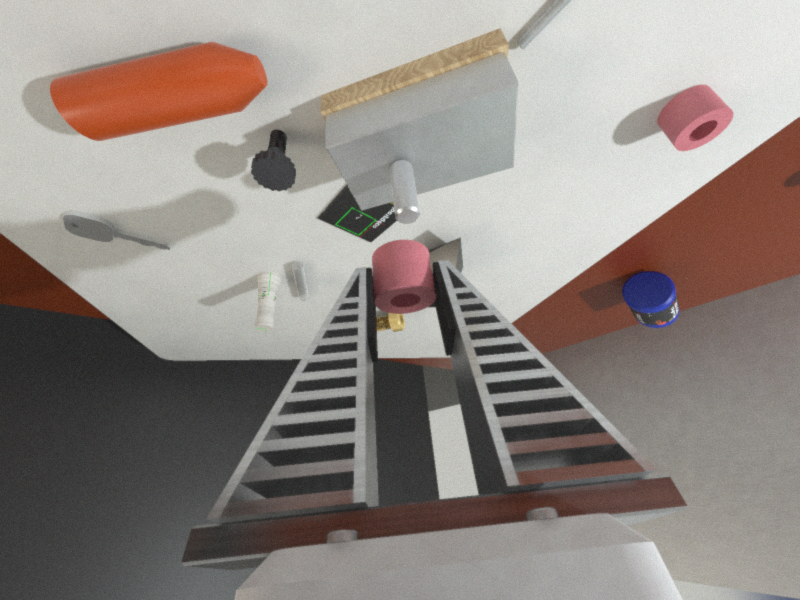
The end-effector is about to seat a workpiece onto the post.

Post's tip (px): [407, 217]
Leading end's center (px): [400, 257]
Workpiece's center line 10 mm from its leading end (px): [402, 278]
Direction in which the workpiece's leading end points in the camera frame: [-0.09, -0.88, 0.46]
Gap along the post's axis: 15.5 mm
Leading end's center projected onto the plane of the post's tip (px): [397, 226]
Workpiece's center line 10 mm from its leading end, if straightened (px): [402, 278]
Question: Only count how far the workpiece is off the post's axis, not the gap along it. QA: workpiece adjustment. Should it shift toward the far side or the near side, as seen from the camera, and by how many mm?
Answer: Near side, 5.0 mm
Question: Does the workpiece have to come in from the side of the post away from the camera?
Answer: Yes
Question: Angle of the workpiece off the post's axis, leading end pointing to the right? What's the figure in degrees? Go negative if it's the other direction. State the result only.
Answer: 0
